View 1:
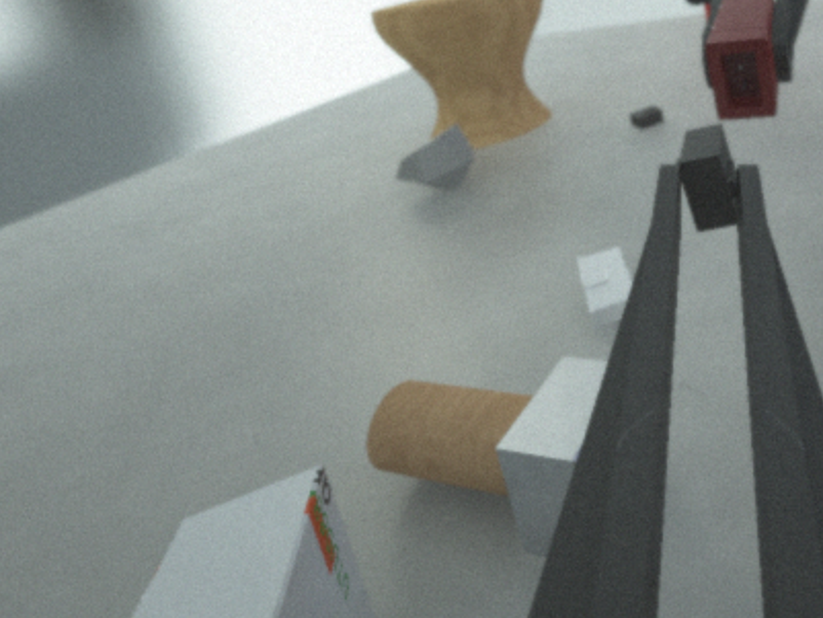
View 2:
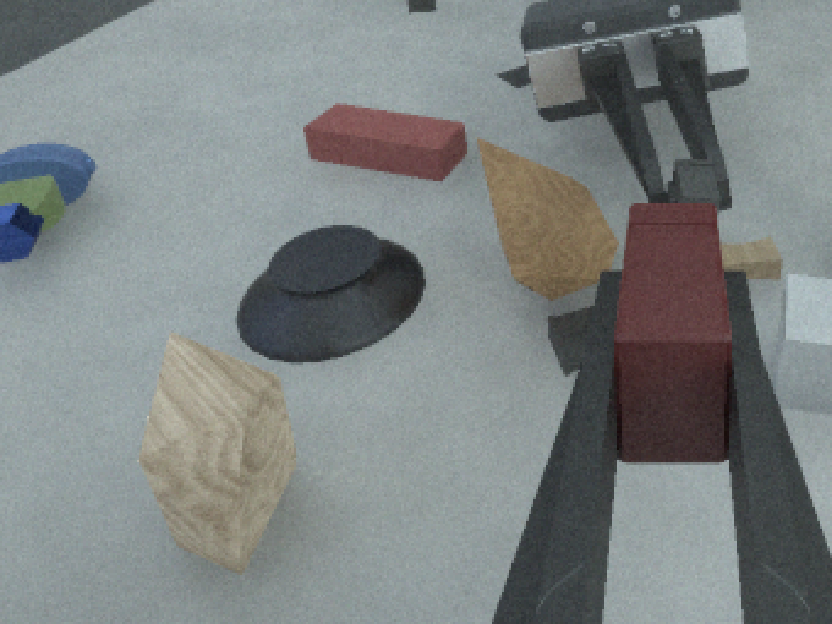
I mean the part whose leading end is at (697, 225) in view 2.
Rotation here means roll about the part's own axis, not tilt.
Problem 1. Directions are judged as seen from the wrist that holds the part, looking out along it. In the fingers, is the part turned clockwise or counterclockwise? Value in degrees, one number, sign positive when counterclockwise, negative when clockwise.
15

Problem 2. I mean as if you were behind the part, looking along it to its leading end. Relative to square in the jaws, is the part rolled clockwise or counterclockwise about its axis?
counterclockwise

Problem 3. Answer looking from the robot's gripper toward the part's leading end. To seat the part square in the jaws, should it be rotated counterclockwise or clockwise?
clockwise

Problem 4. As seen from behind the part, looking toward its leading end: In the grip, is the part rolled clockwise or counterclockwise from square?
counterclockwise
